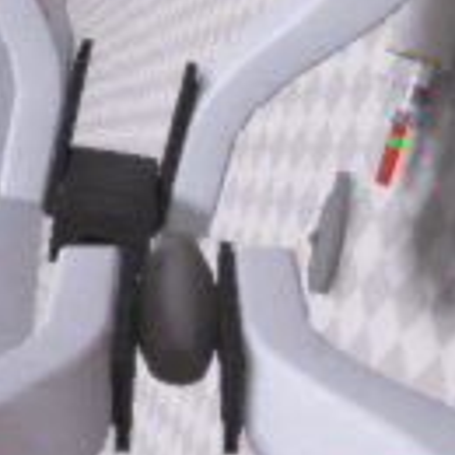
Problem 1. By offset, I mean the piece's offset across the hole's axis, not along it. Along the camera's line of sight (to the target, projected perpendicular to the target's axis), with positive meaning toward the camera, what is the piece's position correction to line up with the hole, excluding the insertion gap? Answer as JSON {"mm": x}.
{"mm": -4.5}
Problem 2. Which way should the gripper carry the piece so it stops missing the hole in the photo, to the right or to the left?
It should carry it to the left.
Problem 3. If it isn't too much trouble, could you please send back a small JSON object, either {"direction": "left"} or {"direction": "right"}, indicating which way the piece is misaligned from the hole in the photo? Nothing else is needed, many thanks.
{"direction": "right"}
